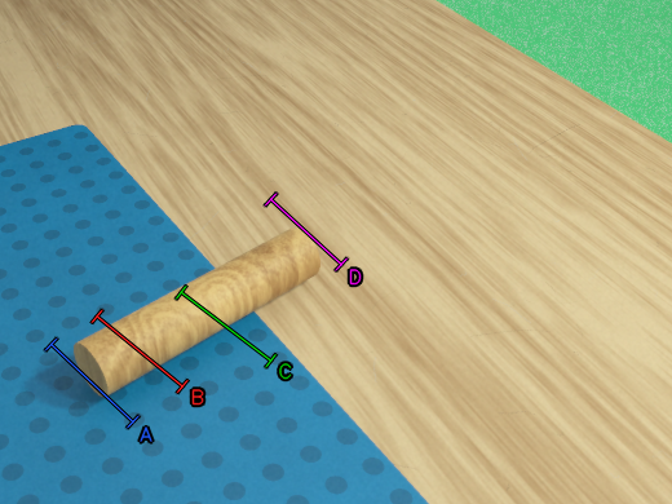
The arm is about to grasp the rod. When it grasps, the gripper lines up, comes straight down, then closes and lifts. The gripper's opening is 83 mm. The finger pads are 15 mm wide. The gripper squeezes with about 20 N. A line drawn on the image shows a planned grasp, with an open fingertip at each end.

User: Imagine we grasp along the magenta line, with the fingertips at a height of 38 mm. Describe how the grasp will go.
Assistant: The fingers miss it, and close on air.
